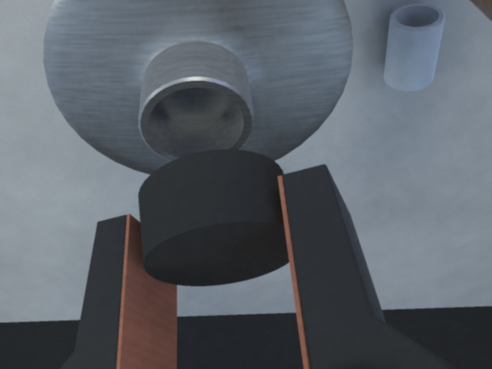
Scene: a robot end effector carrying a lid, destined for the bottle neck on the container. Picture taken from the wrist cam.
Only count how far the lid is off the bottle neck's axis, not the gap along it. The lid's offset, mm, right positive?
3 mm

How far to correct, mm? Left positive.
3 mm

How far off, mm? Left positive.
-3 mm

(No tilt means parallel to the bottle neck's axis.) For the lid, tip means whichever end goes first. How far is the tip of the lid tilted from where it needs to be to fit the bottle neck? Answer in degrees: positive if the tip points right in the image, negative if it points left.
-7°

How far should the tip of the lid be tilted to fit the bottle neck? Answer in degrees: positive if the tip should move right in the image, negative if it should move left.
+7°

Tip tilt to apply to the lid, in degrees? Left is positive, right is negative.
-7°

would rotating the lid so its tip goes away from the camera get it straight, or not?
yes

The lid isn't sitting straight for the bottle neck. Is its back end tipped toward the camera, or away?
Away

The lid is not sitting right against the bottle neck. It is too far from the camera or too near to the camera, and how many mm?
Too far from the camera, by 6 mm.

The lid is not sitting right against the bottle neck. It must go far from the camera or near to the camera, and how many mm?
Near to the camera, by 6 mm.

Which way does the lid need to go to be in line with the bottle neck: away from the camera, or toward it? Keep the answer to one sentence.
It needs to go toward the camera.
